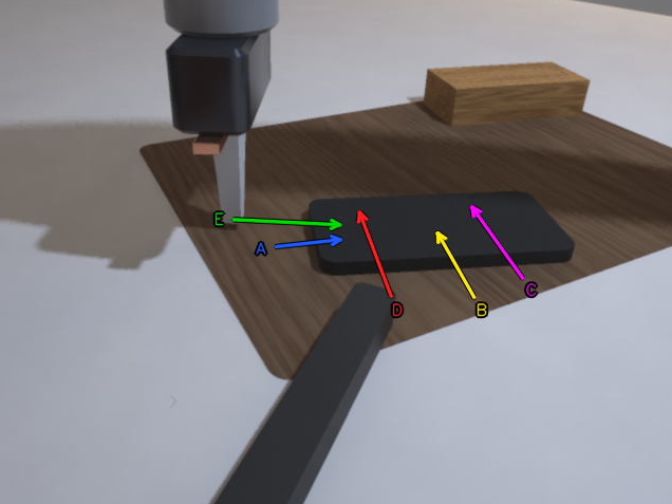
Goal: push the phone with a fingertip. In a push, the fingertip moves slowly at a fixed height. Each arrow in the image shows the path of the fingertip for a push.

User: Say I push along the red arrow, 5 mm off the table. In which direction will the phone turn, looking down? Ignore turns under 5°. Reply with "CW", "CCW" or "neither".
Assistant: CW
